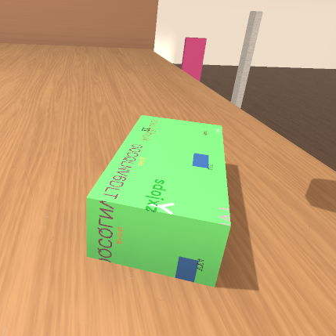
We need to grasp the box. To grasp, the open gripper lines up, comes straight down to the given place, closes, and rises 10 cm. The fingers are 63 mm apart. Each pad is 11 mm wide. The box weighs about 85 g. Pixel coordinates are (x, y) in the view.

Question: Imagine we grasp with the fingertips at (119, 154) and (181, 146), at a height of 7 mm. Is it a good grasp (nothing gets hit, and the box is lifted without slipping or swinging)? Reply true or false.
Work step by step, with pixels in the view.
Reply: Way in: clear.
The fingers overlap it by 31 mm from their tips.
They meet a corner or a slope.
That's too steep for friction to hold.
Answer: false
